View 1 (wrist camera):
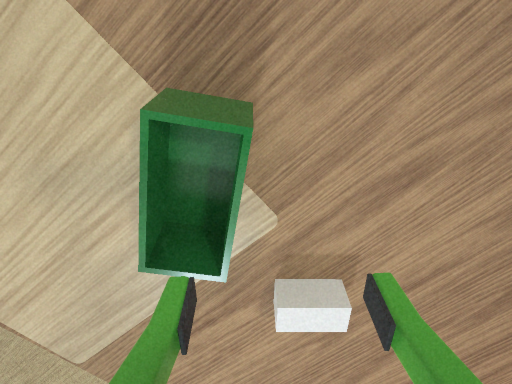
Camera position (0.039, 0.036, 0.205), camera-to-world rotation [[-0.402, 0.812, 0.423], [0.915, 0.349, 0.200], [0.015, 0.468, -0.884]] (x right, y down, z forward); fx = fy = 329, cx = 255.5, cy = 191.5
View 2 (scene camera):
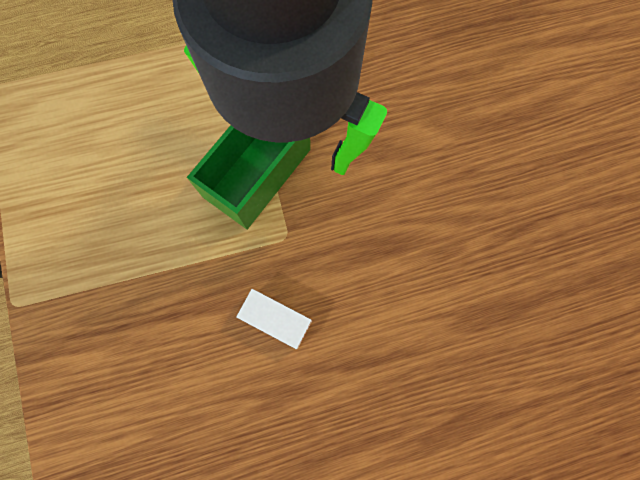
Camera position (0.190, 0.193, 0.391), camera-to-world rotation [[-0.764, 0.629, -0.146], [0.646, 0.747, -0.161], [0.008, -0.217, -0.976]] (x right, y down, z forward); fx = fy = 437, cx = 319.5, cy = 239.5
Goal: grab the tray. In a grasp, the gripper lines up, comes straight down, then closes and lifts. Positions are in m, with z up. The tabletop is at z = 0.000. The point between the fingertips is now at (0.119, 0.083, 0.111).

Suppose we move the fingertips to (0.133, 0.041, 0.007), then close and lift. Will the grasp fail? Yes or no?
No

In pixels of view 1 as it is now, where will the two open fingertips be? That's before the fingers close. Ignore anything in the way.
(152, 170) and (251, 168)
